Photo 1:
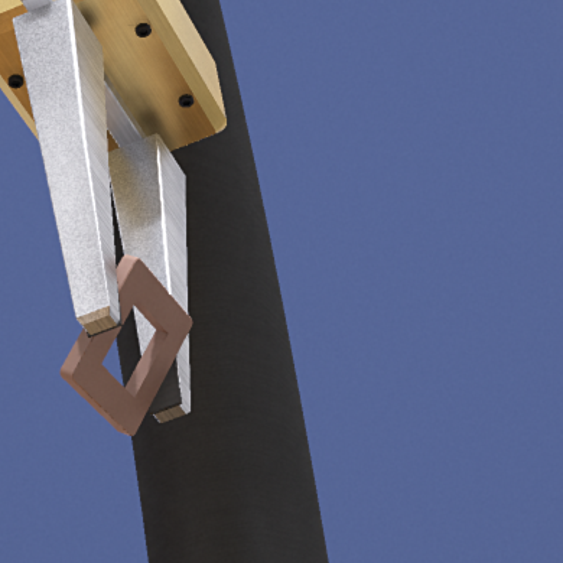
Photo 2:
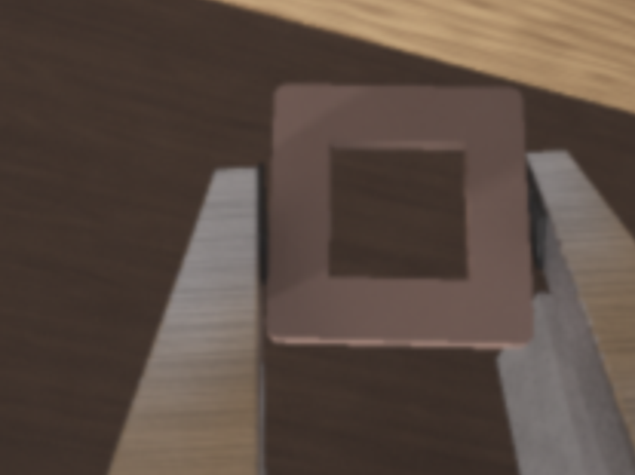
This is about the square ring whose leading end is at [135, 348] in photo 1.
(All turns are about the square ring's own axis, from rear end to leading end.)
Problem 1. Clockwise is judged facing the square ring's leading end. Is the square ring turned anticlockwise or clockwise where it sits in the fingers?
anticlockwise
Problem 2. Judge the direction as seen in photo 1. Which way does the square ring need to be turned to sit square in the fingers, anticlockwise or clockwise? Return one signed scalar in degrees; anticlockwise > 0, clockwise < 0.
-4.6
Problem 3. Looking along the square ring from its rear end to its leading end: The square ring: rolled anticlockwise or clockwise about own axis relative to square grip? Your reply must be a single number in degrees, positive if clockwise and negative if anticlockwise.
4.6
